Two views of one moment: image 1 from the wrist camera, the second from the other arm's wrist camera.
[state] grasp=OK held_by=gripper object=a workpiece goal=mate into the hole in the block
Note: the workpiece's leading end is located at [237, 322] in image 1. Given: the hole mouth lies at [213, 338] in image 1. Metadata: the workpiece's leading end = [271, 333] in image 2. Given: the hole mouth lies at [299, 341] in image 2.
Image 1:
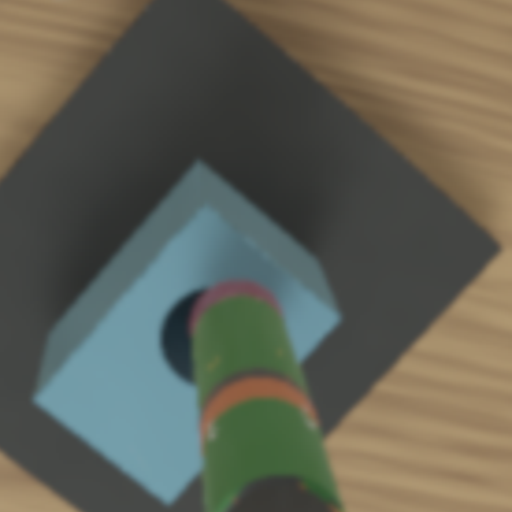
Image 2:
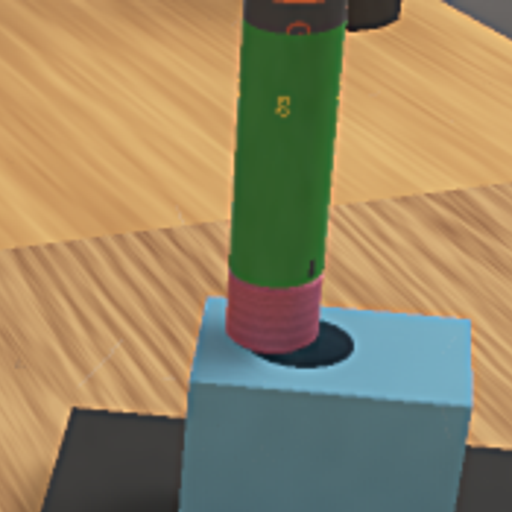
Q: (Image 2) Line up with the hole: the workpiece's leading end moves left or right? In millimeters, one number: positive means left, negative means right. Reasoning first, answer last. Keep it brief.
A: Leading end at [271, 333], hole at [299, 341]
Gap along the axis ≈ 0.4 mm
Pushed straight in, it lands at [271, 335]
Its miss has a component of 28.9 px left
Scale that way ≈ 5.72 px/mm
Offset = 28.9 / 5.72 = 5.1 mm
Answer: -5.1
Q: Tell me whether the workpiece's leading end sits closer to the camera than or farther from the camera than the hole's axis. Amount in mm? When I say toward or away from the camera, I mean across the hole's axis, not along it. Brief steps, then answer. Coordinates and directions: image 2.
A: Image 2: leading end at [271, 333], hole at [299, 341]
Image 1: leading end at [237, 322], hole at [213, 338]
Let g be the gap along the axis, d the offset away from image 2's camera, and s the offset to the right in image 2
s ≈ -5.0 mm
In image 2 it looks 0.9 mm out along the axis: 0.89 g + 0.46 d = 0.9
In image 1 it looks 4.5 mm across the axis (right is positive): 0.69 d - 0.72 s = 4.5
Solving: g = 0.3 mm, d = 1.3 mm
Answer: 1.3 mm farther
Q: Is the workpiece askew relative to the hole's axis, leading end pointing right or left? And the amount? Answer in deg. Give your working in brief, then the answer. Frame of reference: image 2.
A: Leading end at [271, 333]
50 mm back along its center line: [291, 56]
If it were straight, that would be at [300, 54]
The difference has a component of 8.3 px left
At about 6.27 px/mm, that's 8.3 / 6.27 = 1.3 mm
Its tail end leans asin(1.3 / 50) = 1° that way, so its leading end points right
Answer: 1° right
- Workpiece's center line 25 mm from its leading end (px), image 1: [244, 361]
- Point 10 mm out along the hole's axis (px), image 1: [215, 355]
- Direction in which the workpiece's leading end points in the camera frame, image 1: [-0.03, -0.37, 0.93]
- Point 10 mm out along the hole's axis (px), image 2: [305, 289]
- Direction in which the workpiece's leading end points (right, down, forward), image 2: [0.02, 0.78, 0.62]
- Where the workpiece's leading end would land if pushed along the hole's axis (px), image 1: [237, 322]
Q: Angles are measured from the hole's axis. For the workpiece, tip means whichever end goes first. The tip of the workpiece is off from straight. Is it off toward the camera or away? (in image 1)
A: away
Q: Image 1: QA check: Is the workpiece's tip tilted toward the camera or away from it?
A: The tip is tilted 2° away from the camera.
